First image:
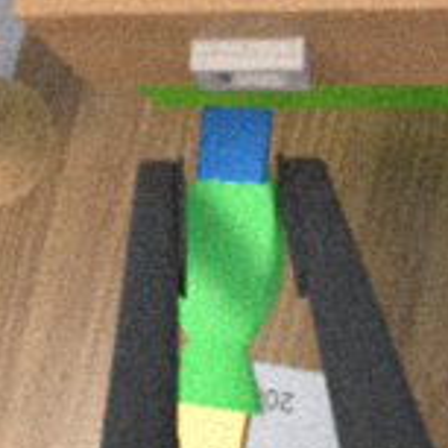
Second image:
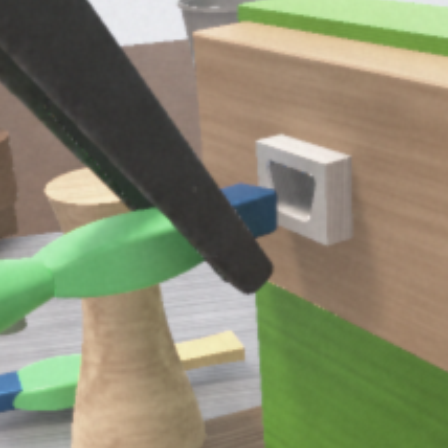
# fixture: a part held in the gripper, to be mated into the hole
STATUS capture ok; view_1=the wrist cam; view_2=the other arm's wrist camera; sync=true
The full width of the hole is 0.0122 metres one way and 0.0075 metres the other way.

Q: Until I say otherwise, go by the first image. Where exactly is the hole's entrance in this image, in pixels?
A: (251, 80)
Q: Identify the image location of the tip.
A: (243, 110)
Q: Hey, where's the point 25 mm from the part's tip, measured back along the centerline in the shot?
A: (227, 263)
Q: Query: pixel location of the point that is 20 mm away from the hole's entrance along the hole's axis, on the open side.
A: (246, 202)
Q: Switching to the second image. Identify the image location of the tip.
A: (261, 207)
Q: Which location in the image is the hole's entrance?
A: (290, 192)
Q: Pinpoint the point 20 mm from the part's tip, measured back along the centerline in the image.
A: (148, 244)
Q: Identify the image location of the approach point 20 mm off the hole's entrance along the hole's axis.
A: (182, 223)
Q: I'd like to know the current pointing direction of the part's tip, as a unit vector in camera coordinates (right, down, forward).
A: [0.87, -0.32, 0.37]
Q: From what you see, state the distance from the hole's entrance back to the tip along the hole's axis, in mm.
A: 4.7
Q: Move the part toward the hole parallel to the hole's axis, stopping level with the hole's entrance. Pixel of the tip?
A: (285, 200)
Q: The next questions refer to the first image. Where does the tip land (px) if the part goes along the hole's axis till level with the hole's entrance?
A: (244, 83)
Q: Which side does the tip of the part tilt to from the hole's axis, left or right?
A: Right
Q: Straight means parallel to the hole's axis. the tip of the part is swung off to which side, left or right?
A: right
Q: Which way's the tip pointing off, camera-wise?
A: Toward the camera.
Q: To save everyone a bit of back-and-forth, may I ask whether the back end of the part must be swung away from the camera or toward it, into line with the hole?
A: Toward
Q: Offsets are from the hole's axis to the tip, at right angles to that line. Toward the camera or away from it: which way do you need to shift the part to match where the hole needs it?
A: Toward
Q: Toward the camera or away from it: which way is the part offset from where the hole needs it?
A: Away
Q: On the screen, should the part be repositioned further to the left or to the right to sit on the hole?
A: It should be repositioned further to the right.
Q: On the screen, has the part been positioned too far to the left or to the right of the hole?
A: It has been positioned too far to the left.
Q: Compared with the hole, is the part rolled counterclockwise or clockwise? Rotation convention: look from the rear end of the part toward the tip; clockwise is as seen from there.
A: Counterclockwise
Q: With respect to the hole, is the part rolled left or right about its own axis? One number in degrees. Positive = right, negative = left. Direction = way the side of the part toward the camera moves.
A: -9.2
